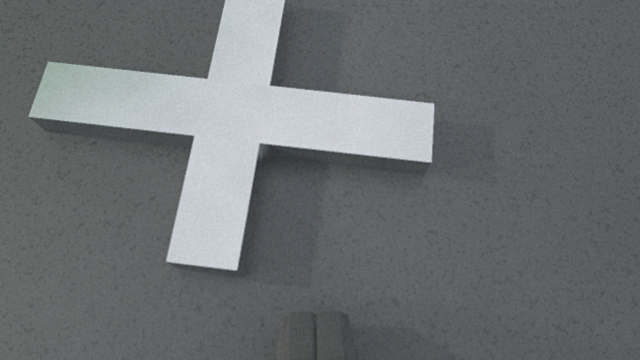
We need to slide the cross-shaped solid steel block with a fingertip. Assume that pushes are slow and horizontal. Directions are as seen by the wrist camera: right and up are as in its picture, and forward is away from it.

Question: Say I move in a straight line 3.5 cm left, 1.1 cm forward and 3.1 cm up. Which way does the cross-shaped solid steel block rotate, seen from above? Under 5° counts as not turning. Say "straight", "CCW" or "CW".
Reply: CW

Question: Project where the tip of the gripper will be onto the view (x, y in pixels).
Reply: (203, 219)
